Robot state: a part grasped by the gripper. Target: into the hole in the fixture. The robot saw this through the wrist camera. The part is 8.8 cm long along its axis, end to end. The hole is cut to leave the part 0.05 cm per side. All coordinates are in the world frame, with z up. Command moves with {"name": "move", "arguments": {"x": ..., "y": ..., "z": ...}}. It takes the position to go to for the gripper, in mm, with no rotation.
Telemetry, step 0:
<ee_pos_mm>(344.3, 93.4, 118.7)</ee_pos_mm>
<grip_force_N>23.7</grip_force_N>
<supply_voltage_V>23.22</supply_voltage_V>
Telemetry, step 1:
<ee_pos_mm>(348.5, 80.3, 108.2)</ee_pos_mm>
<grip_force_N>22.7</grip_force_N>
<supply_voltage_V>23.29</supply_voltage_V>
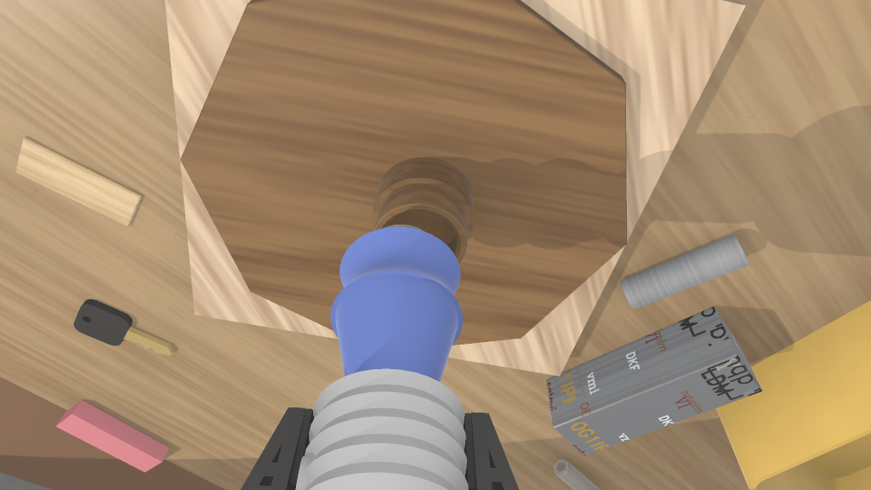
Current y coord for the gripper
80.3 mm
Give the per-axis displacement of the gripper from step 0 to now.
(4.2, -13.1, -10.5)
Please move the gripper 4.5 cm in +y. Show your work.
Now at (348.5, 80.3, 108.2)
Move by (0.0, 45.0, 0.0)
x: 348.5 + 0.0 = 348.5
y: 80.3 + 45.0 = 125.3
z: 108.2 + 0.0 = 108.2
Final answer: {"name": "move", "arguments": {"x": 348.5, "y": 125.3, "z": 108.2}}
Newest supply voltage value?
23.29 V
